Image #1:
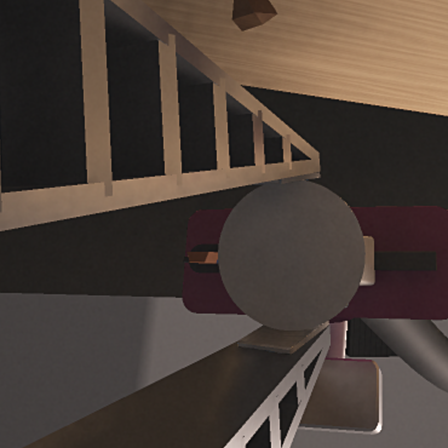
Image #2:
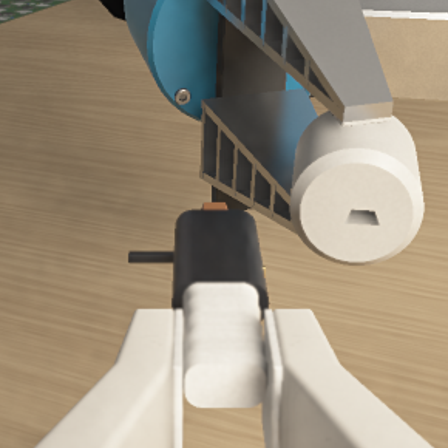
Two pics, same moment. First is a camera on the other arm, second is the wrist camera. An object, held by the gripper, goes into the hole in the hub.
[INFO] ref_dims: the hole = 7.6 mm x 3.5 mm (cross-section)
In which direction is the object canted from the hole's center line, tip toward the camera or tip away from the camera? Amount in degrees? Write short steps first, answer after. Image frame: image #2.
Tip at (214, 208)
50 mm back along its center line: (221, 314)
If it were straight, that would be at (178, 349)
The difference has a component of 36.5 px toward the camera
At about 5.14 px/mm, that's 36.5 / 5.14 = 7.1 mm
Its tail end leans asin(7.1 / 50) = 8° that way, so its tip points away from the camera
So: away, 8 degrees
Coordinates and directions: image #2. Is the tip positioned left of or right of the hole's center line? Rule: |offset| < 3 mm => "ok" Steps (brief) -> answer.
Tip at (214, 208), hole at (362, 217)
Gap along the axis ≈ 9.7 mm
Pushed straight in, it lands at (219, 188)
Its miss has a component of 145.3 px left
Scale that way ≈ 4.67 px/mm
Offset = 145.3 / 4.67 = 31.1 mm
So: left
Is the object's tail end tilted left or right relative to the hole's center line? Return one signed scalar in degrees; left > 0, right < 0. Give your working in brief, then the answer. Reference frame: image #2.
Tip at (214, 208)
50 mm back along its center line: (221, 314)
If it were straight, that would be at (178, 349)
The difference has a component of 39.8 px right
At about 6.19 px/mm, that's 39.8 / 6.19 = 6.4 mm
Its tail end leans asin(6.4 / 50) = 7° that way, so its tip points left
So: -7
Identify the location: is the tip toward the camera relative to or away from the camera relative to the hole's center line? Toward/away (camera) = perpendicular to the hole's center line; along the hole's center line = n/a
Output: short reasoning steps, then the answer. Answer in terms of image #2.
Tip at (214, 208), hole at (362, 217)
Gap along the axis ≈ 9.7 mm
Pushed straight in, it lands at (219, 188)
Its miss has a component of 13.9 px toward the camera
Scale that way ≈ 4.14 px/mm
Offset = 13.9 / 4.14 = 3.4 mm
So: toward
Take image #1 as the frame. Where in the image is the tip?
(197, 257)
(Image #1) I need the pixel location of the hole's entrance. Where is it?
(309, 239)
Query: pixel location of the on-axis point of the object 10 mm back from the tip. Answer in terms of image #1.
(212, 258)
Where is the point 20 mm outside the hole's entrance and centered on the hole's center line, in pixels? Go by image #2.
(364, 265)
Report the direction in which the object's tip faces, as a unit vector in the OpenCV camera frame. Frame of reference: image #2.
[0.00, -0.32, 0.95]
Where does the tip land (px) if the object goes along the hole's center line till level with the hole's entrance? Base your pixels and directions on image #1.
(185, 261)
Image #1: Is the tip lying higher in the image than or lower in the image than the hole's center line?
lower
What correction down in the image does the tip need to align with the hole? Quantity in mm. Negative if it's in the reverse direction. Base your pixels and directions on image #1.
-5.5
